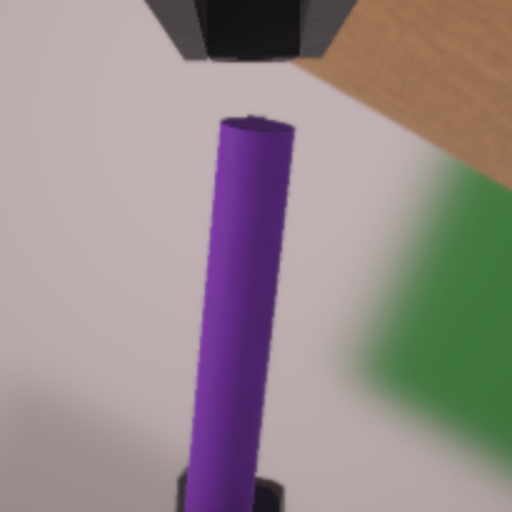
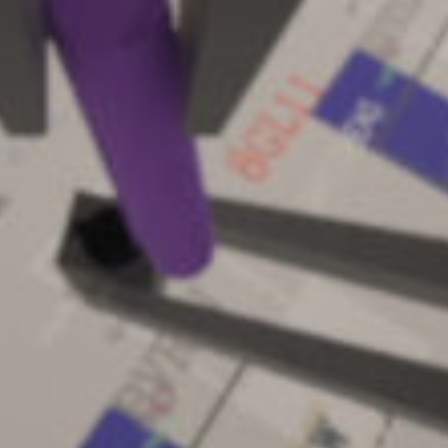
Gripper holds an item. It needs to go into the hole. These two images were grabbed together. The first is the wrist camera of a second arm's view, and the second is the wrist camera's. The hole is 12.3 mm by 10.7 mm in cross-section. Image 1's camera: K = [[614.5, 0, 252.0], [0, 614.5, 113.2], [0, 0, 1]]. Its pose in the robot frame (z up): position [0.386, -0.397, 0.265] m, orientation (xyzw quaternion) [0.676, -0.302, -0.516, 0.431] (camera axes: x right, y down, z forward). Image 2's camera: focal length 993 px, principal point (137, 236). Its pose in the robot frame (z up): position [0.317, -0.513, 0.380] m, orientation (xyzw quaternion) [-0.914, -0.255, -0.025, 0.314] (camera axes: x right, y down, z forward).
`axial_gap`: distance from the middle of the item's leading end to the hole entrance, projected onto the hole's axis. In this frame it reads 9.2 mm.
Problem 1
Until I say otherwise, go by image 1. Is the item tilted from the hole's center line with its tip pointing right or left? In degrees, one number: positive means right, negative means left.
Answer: +6

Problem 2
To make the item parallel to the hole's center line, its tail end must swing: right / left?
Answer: right

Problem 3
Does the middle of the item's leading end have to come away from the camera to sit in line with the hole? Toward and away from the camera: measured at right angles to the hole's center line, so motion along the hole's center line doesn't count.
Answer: yes

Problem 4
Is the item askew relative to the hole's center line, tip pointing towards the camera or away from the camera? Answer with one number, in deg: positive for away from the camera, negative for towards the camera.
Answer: -7

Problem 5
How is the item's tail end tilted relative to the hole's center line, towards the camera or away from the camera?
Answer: away

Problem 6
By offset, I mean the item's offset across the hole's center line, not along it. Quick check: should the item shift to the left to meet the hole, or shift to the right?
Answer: It should shift to the left.

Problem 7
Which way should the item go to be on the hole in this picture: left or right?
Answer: left

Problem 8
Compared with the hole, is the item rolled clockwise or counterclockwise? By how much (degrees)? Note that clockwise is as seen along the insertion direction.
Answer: 0°
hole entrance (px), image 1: (251, 60)
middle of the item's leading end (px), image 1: (257, 124)
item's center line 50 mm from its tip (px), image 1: (224, 449)
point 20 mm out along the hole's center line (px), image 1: (252, 189)
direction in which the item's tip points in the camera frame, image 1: [0.10, -0.98, -0.17]
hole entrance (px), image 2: (112, 237)
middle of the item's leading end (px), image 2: (181, 248)
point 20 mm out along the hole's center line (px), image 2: (105, 212)
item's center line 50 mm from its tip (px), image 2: (141, 107)
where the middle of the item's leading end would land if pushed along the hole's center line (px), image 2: (180, 258)
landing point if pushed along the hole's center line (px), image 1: (257, 56)

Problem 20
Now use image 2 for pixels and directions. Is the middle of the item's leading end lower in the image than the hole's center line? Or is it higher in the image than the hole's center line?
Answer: lower

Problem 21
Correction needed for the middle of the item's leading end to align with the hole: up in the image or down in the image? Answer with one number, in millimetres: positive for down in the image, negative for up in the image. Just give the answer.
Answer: -3.4
